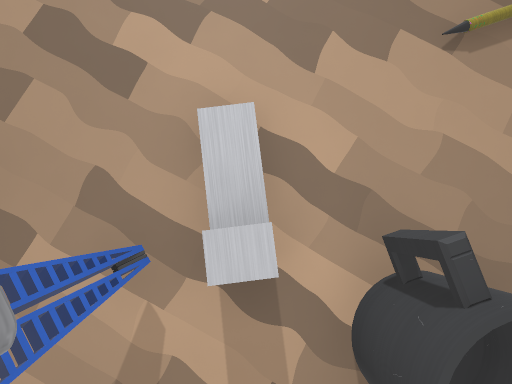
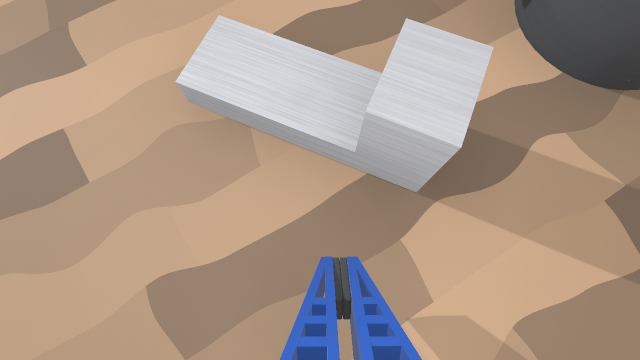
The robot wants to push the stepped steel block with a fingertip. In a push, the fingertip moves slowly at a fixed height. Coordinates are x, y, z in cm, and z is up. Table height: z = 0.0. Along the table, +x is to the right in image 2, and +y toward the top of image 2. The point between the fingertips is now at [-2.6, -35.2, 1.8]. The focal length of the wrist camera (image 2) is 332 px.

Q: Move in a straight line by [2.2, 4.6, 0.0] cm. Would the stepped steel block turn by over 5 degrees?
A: Yes.
